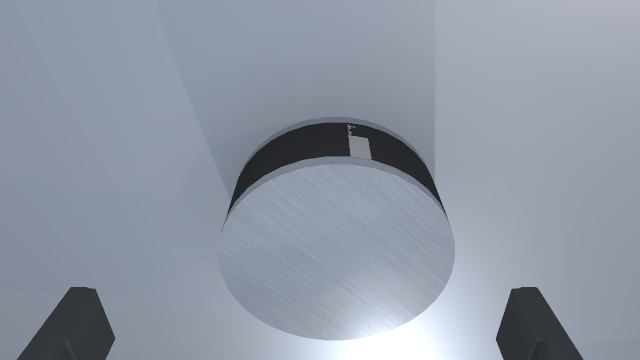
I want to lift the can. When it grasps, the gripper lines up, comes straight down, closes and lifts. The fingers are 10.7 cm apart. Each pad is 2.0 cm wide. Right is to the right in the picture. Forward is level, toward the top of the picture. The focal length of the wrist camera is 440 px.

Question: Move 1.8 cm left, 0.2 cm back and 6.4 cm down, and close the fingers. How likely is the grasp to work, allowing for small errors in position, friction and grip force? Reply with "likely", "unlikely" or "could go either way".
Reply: unlikely
